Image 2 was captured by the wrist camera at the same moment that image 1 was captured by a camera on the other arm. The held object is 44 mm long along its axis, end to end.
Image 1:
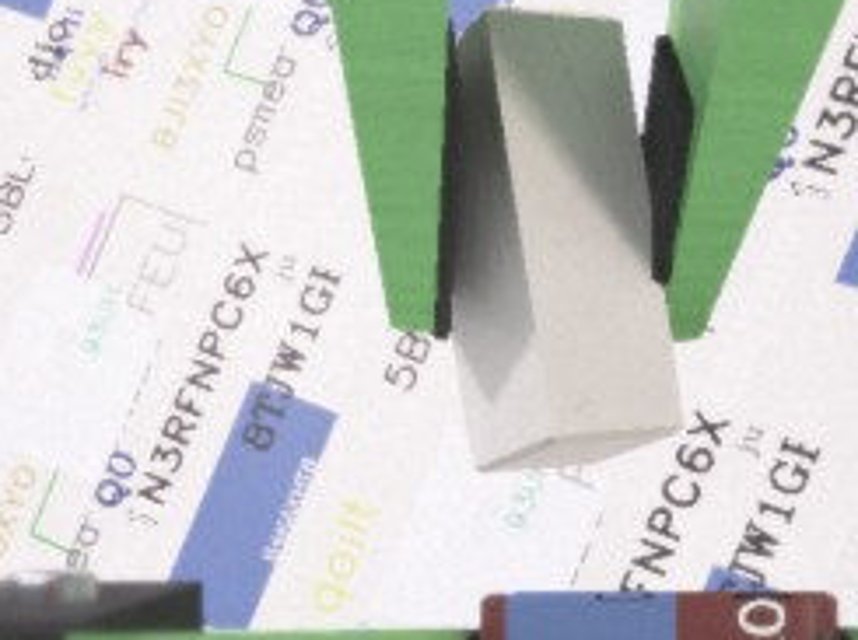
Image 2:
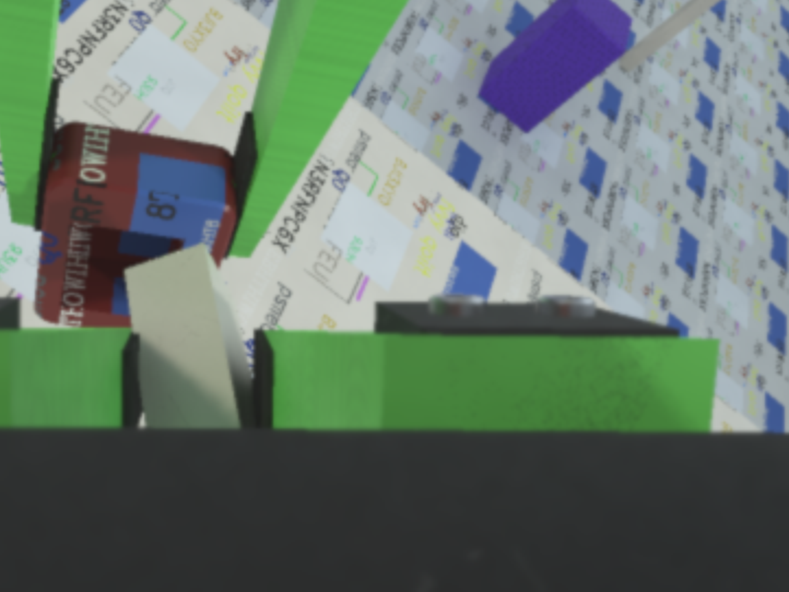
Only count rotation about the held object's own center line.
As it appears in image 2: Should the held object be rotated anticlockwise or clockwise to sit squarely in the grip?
clockwise

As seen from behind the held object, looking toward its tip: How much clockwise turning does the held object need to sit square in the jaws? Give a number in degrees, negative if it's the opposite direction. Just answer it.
+20

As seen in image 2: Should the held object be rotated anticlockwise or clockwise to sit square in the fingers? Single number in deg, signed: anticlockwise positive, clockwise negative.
-20

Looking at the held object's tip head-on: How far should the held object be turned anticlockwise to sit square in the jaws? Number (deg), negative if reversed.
+20
